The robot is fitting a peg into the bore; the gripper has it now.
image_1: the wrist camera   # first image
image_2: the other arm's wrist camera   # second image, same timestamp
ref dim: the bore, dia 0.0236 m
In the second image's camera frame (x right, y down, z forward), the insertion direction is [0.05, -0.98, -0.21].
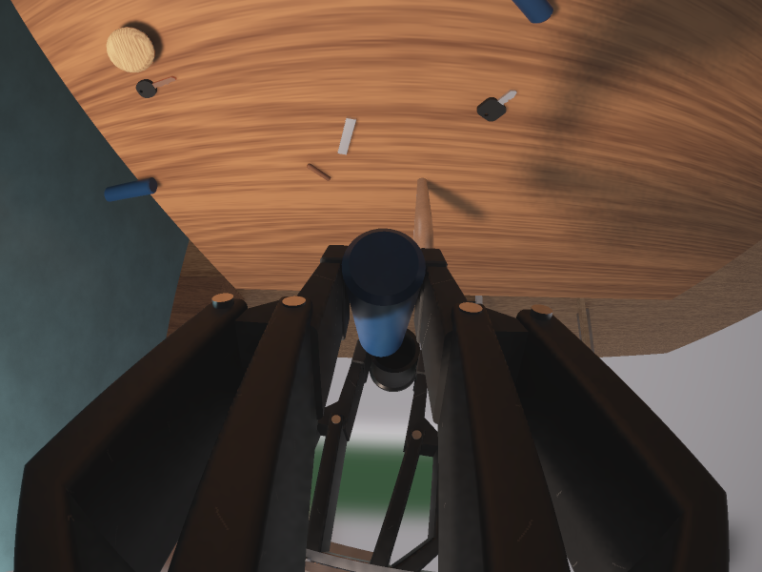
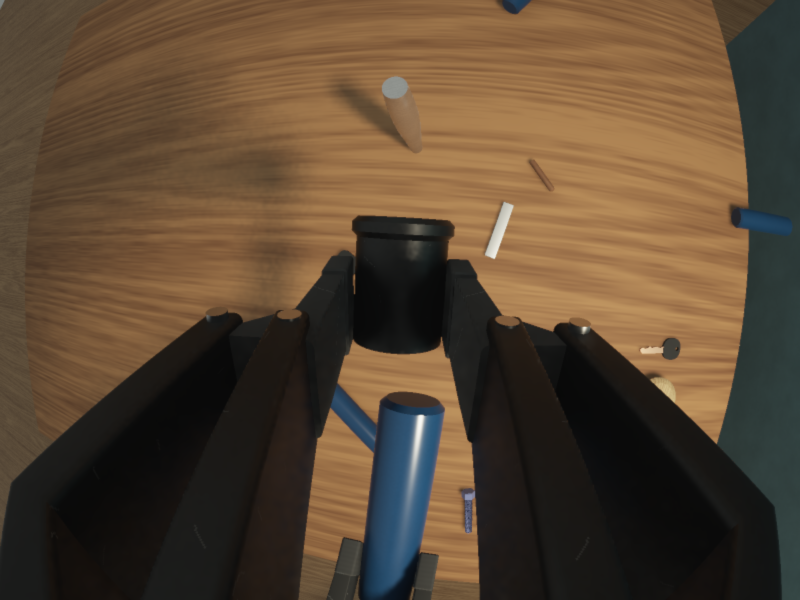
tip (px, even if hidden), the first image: [381, 335]
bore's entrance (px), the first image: [394, 348]
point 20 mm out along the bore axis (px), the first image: [394, 334]
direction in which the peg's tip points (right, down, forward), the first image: [0.00, 0.33, 0.95]
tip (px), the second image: [413, 399]
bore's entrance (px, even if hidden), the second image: [396, 339]
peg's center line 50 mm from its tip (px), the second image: [395, 523]
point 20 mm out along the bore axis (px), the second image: [393, 395]
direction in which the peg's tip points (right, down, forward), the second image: [0.12, -0.99, -0.03]
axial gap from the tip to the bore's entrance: 20.0 mm
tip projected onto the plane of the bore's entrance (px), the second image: [417, 342]
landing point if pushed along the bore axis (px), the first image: [381, 349]

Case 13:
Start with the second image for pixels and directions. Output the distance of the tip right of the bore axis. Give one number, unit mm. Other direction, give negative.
6.6

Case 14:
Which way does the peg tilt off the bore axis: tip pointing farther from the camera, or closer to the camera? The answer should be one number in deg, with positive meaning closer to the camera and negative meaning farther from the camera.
-11

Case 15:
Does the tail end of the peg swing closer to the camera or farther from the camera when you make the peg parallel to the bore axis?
farther

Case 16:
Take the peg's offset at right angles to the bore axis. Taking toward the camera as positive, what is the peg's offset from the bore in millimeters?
1.8 mm

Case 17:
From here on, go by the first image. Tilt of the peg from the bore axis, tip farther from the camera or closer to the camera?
farther

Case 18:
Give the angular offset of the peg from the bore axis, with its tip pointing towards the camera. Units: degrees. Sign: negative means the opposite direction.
-11

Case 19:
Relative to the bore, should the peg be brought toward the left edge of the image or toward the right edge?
It should be brought toward the right edge.

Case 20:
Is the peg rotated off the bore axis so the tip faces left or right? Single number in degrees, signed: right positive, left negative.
-2

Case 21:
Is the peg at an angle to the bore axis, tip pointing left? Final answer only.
yes

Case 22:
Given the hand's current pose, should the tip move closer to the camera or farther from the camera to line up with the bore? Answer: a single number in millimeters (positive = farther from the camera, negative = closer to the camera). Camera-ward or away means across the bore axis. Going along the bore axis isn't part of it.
0.7
